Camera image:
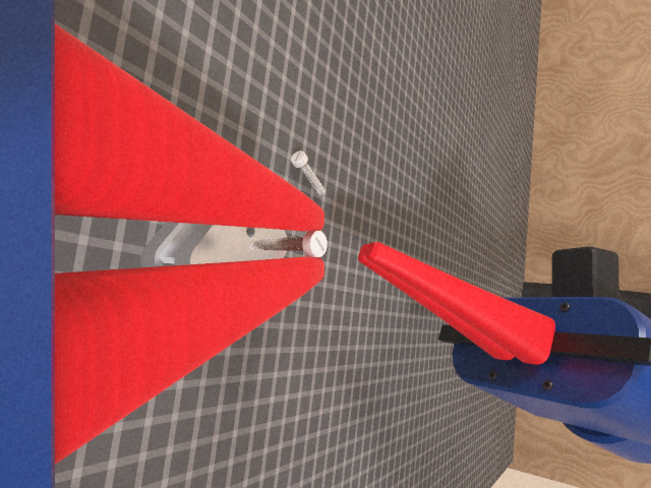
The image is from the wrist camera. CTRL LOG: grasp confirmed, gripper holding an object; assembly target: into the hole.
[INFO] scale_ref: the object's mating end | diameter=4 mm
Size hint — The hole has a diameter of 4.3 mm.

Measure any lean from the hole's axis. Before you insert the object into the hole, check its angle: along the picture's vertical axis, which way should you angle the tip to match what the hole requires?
Up

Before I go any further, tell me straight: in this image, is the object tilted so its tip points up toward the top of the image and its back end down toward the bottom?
No

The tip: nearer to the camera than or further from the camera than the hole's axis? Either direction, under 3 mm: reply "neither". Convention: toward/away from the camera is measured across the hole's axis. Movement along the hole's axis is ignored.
nearer

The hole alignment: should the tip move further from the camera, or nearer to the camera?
further

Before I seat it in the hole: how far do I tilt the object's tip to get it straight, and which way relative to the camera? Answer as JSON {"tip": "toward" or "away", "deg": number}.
{"tip": "toward", "deg": 4}

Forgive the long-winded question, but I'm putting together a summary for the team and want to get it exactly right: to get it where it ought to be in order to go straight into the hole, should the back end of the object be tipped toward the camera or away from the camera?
Away

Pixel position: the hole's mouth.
x=250, y=230

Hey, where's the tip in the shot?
x=253, y=244

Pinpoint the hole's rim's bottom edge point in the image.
x=250, y=237

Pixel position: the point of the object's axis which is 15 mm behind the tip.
x=289, y=244

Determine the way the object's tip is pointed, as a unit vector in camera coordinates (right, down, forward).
[-0.80, 0.00, 0.60]

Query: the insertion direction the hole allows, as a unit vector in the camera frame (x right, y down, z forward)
[-0.85, -0.03, 0.53]

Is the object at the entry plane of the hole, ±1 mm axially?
no

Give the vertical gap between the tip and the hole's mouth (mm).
9.3

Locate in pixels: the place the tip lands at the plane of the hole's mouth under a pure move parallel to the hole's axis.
x=231, y=243
